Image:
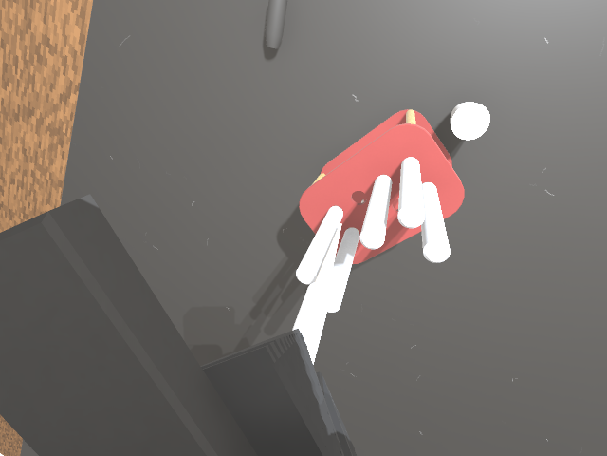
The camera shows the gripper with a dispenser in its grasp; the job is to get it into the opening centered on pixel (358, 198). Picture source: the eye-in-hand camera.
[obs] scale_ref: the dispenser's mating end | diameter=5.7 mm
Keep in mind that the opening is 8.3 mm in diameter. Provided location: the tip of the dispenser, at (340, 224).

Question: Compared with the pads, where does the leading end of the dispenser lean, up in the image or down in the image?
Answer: up

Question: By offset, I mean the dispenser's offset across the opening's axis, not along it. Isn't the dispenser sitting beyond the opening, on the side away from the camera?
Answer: Yes

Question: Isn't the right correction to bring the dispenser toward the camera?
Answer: Yes

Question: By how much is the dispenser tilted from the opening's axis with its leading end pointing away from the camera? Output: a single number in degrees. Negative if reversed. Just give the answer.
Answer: -0.6

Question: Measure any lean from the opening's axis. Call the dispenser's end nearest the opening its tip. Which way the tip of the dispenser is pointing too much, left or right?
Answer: It points too much to the left.

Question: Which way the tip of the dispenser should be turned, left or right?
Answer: It should be turned to the right.

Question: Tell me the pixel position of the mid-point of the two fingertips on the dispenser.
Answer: (296, 364)

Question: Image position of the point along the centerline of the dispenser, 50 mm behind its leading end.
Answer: (321, 285)

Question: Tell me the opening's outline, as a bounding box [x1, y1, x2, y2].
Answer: [351, 190, 366, 205]

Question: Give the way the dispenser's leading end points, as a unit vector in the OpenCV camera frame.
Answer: [0.23, -0.45, 0.87]

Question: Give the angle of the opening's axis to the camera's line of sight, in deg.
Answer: 21.5°

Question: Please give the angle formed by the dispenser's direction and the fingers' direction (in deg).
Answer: 16.8°

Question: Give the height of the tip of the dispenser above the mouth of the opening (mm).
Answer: 24 mm

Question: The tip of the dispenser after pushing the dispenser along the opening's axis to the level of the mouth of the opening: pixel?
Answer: (348, 206)

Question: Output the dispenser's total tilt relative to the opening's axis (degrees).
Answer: 2.3°
